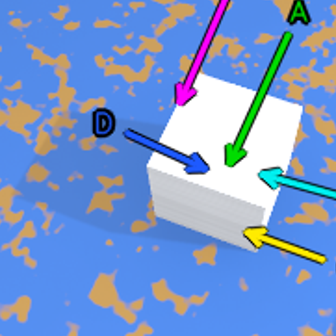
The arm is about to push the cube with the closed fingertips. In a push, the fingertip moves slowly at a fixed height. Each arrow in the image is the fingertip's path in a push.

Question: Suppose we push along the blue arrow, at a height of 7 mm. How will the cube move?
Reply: It slides along with almost no turn.
